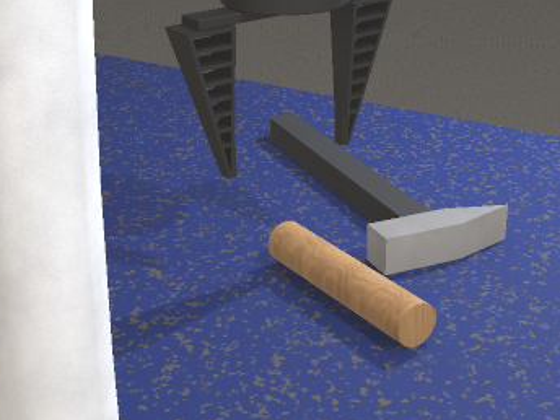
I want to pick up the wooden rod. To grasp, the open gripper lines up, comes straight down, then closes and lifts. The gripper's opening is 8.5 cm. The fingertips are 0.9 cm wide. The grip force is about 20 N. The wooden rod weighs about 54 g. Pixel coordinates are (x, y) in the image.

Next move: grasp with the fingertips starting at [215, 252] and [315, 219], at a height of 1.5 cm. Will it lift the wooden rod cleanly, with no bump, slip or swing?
No.
